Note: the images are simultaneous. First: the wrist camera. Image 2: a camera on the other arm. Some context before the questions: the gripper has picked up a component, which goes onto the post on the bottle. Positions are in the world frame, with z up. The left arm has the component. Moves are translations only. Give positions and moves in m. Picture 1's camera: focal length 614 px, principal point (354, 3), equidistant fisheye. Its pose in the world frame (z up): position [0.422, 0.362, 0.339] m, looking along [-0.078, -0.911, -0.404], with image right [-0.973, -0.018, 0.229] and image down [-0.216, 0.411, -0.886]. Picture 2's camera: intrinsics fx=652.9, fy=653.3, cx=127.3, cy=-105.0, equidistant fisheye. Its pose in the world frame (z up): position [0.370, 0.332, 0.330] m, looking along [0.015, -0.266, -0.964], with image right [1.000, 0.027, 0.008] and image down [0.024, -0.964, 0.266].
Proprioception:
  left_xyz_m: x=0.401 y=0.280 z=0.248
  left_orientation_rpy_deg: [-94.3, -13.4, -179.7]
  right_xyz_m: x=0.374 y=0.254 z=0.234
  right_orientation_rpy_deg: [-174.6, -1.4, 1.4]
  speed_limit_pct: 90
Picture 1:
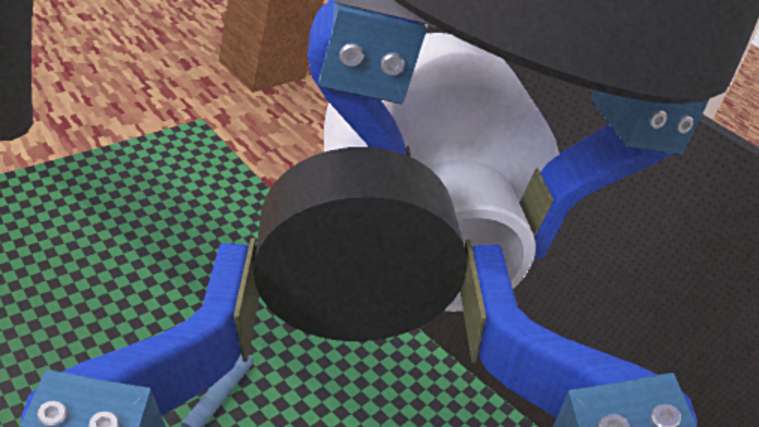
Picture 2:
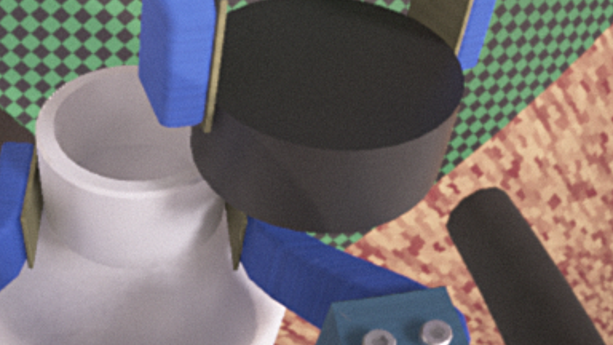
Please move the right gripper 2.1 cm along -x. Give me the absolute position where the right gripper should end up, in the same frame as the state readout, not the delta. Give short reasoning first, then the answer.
Now at x=0.374 y=0.254 z=0.234
Move by x=-0.021 y=0.000 z=0.000
x: 0.374 - 0.021 = 0.353
y: 0.254 + 0.000 = 0.254
z: 0.234 + 0.000 = 0.234
Final answer: x=0.353 y=0.254 z=0.234

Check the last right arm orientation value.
[-174.6, -1.4, 1.4]

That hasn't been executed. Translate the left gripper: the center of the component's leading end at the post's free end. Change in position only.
x=-0.028 y=-0.003 z=-0.011
